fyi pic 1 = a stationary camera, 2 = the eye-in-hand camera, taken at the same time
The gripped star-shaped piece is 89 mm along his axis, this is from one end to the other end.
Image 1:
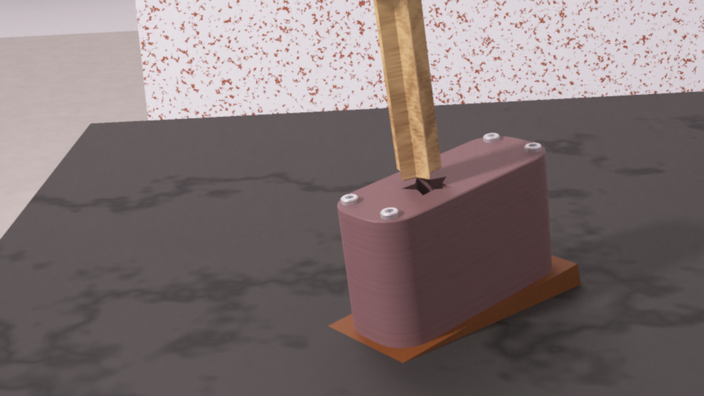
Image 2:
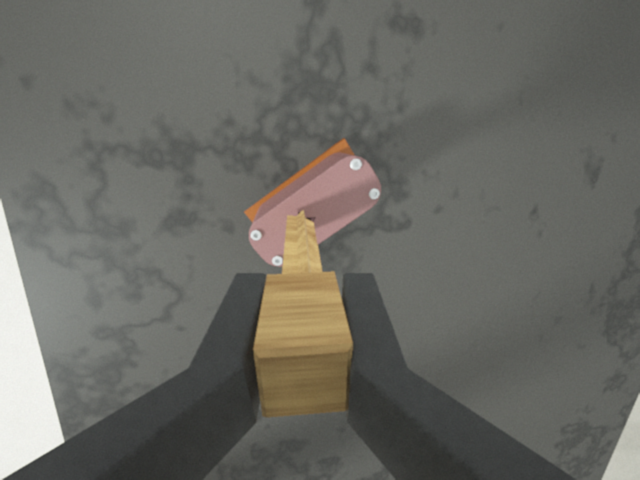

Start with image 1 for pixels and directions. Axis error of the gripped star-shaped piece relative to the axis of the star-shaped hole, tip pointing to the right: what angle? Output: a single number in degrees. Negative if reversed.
+1

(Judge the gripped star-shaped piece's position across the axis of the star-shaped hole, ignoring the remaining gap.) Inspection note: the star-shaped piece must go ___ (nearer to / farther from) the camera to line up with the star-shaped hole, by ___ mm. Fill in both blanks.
Nearer to, 2.2 mm

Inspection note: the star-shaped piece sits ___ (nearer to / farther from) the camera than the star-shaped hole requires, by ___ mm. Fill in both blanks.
Farther from, 2.2 mm

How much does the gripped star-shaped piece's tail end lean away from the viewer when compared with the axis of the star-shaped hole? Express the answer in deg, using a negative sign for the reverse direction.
-4

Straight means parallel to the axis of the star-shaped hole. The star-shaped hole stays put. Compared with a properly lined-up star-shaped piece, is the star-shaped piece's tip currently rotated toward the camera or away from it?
The tip is rotated 4° away from the camera.
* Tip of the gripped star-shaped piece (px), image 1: (418, 173)
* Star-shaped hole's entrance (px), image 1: (427, 185)
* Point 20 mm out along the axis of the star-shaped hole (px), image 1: (420, 118)
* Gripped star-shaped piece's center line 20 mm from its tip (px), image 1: (409, 108)
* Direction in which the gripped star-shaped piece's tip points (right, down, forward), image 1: [0.15, 0.89, 0.44]
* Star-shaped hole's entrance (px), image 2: (303, 225)
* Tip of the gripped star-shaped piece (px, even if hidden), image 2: (299, 222)
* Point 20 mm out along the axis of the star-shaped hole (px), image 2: (305, 239)
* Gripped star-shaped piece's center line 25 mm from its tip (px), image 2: (300, 244)
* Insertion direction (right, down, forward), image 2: [-0.11, -0.33, 0.94]
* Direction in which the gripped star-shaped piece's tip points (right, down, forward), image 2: [-0.08, -0.40, 0.92]
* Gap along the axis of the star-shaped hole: 3.0 mm
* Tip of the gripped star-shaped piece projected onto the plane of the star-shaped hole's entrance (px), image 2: (299, 220)
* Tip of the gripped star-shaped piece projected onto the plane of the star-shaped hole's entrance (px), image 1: (419, 183)
